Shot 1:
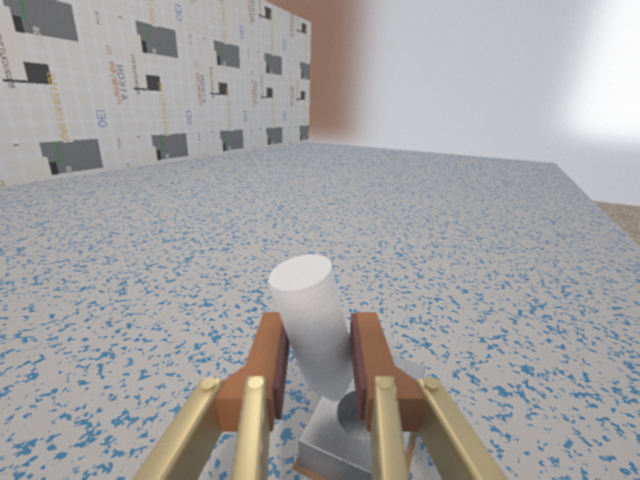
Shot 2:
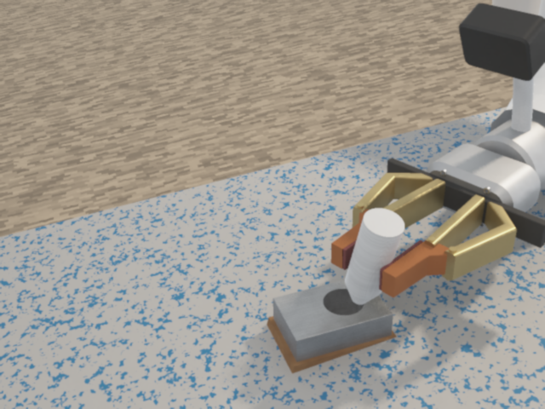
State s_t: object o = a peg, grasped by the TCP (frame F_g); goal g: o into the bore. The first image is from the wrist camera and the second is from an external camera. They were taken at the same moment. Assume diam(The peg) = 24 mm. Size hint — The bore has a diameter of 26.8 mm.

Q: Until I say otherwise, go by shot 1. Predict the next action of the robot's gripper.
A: Swing the peg's rear end 12.5° to the right and 2.7° further from the camera, pivoting on its tip. Move the peg 14 mm to the right. Then guide it straight in.
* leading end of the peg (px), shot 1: (335, 392)
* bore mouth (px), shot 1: (365, 413)
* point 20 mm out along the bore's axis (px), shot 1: (367, 382)
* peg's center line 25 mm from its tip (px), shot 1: (323, 352)
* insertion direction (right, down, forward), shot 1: [0.00, 0.90, 0.43]
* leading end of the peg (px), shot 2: (358, 298)
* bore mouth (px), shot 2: (343, 301)
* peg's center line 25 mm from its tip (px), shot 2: (367, 271)
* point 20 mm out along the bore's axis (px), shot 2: (344, 277)
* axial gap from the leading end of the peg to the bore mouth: 12 mm
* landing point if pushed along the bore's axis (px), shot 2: (358, 312)
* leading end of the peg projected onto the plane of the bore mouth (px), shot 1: (335, 409)
